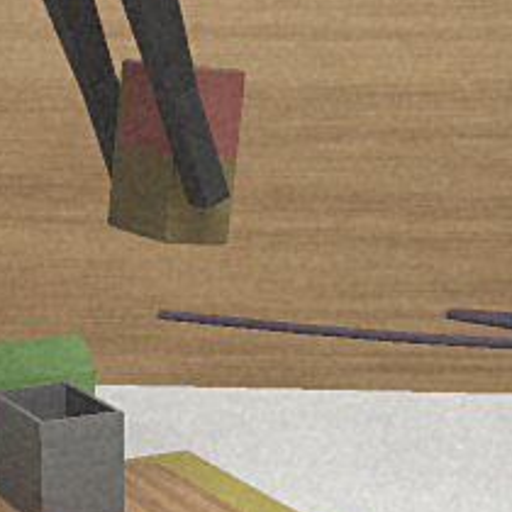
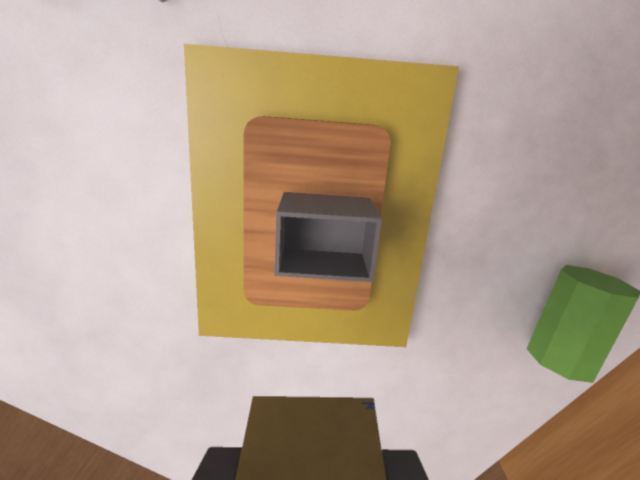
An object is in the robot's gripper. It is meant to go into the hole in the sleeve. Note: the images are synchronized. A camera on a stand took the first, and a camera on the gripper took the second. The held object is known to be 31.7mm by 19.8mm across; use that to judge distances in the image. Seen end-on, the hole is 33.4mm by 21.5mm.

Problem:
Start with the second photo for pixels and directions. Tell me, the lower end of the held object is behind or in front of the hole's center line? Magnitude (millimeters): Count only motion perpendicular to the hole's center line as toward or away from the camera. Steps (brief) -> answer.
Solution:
The second photo: leading end at [313, 419], hole at [326, 248]
The first photo: leading end at [165, 235], hole at [54, 401]
Let g be the gap along the axis, d the offset away from the second photo's camera, and s the offset to the right in the second photo
s ≈ -5.2 mm
In the second photo it looks 46.9 mm out along the axis: 0.37 g + 0.93 d + 0.05 s = 46.9
In the first photo it looks 45.3 mm out along the axis: 0.96 g + 0.13 d + 0.24 s = 45.3
Solving: g = 44.0 mm, d = 33.2 mm
So: 33.2 mm behind
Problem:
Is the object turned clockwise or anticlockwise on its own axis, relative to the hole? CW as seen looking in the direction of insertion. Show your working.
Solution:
Across its leading end, its midline runs from [258, 419] to [368, 420]
Matched to the hole, that would run from [258, 416] to [367, 422]
So it's rolled about 3° anticlockwise
So: Anticlockwise
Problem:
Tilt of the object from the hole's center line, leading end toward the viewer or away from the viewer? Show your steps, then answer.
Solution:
Leading end at [313, 419]
10 mm back along its center line: [312, 455]
If it were straight, that would be at [312, 452]
The difference has a component of 3.1 px away from the viewer
At about 2.92 px/mm, that's 3.1 / 2.92 = 1.1 mm
Its rear end leans asin(1.1 / 10) = 6° that way, so its leading end points toward the viewer
So: Toward
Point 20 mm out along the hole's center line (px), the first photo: [53, 331]
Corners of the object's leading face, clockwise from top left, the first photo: [110, 226], [165, 227], [223, 244], [165, 244]
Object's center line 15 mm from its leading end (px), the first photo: [171, 181]
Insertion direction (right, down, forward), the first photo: [0.02, 0.97, 0.24]
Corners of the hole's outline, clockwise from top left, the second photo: [280, 216], [376, 222], [369, 278], [278, 272]
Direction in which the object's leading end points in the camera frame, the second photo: [0.01, -0.45, 0.89]
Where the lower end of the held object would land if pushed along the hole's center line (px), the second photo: [314, 327]
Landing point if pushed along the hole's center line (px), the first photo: [166, 388]
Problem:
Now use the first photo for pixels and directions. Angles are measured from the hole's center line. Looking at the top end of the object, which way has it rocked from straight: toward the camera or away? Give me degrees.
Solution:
Away from the camera, 2°
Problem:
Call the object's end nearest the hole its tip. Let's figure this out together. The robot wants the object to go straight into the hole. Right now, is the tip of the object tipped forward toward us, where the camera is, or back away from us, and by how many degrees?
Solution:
Forward toward us, 2 degrees.
